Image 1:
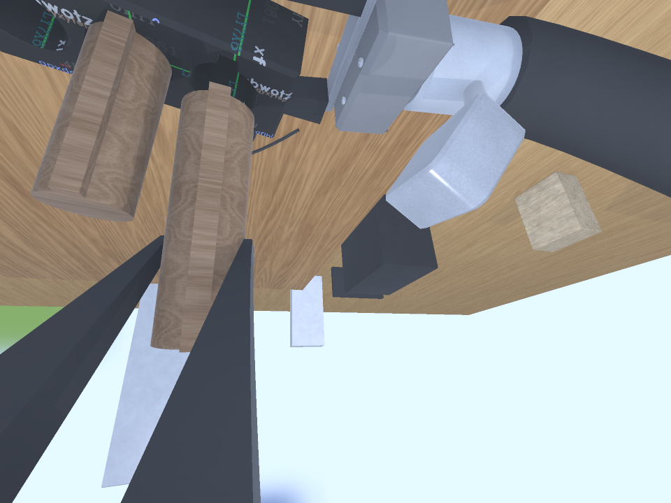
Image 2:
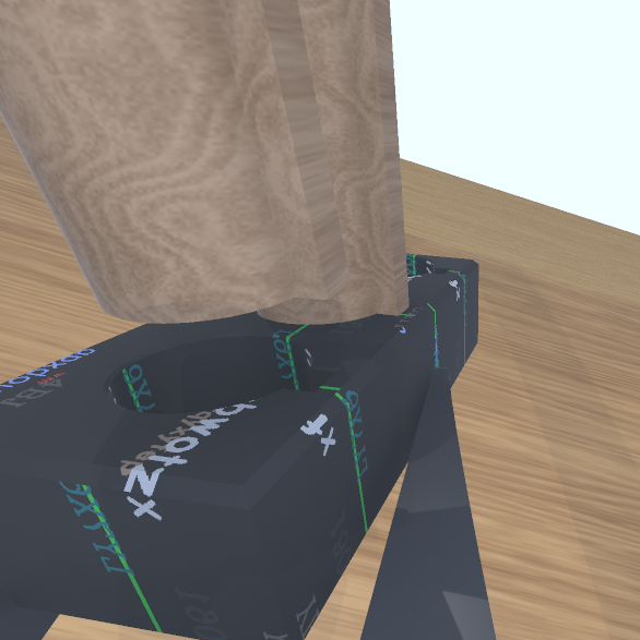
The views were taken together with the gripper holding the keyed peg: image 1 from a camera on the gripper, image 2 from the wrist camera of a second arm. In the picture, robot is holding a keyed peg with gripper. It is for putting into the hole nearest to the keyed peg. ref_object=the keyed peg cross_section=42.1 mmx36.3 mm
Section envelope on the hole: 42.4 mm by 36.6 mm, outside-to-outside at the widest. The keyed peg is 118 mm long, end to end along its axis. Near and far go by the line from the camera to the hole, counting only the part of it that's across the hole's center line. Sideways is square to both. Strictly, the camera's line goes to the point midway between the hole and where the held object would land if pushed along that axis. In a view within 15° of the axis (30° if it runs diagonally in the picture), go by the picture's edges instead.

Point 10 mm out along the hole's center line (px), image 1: (221,105)
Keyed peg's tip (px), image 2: (219,281)
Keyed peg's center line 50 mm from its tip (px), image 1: (210,203)
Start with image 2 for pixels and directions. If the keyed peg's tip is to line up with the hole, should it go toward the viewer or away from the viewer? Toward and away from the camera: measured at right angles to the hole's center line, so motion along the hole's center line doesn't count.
Away
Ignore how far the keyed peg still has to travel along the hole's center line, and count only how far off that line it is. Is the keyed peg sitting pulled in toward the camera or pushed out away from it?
Pulled in toward the camera, 4.2 mm.
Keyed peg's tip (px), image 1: (219,113)
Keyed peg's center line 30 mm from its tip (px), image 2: (153,96)
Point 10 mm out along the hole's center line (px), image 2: (204,322)
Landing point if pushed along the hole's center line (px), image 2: (242,370)
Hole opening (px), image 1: (224,90)
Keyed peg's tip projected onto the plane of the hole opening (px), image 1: (225,83)
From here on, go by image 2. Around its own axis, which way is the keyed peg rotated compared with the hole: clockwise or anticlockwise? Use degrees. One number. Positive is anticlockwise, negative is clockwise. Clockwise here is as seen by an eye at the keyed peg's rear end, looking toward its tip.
1
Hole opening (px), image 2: (217,366)
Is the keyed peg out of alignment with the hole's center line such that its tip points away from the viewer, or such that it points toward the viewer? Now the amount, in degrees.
Away, 3°
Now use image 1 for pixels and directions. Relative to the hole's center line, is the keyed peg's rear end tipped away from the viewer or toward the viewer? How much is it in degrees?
Away, 1°
